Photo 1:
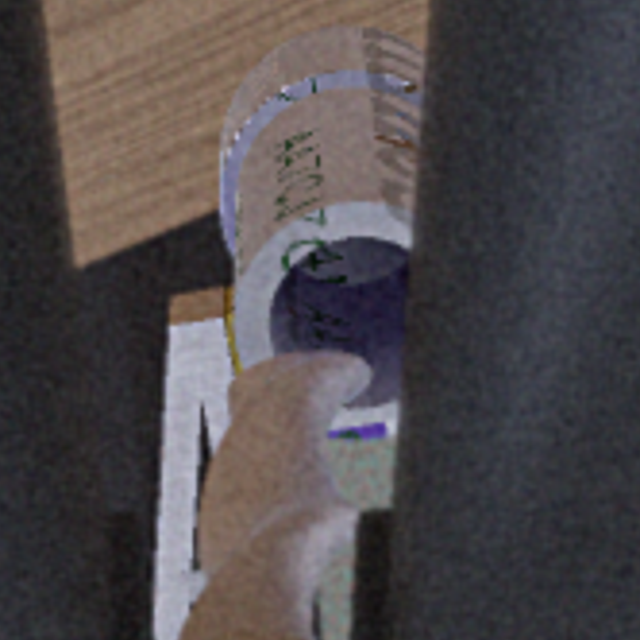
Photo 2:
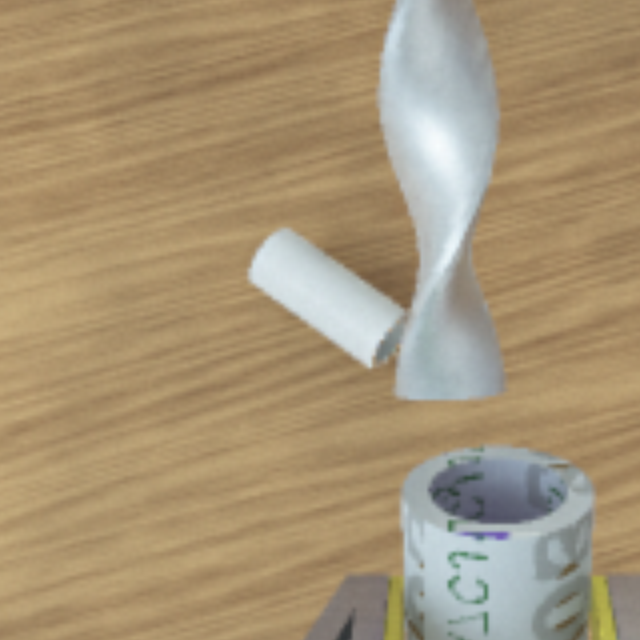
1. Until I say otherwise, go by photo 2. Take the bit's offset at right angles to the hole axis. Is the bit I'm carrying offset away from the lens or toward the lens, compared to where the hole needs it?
It's offset away from the lens.
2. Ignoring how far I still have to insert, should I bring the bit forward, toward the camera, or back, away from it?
I should bring it forward.
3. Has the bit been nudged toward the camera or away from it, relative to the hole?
Away from it
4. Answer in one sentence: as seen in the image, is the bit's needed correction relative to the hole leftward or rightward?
Its needed correction is rightward.
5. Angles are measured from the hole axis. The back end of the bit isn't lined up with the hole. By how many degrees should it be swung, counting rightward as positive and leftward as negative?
+2.3°
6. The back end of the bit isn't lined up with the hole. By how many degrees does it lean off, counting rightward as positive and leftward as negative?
-2.3°
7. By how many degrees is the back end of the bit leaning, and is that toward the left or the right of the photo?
2.3°, toward the left.
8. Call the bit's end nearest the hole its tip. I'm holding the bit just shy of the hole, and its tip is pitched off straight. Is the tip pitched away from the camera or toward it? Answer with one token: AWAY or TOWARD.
TOWARD
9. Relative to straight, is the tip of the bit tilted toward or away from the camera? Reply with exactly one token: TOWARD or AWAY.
TOWARD
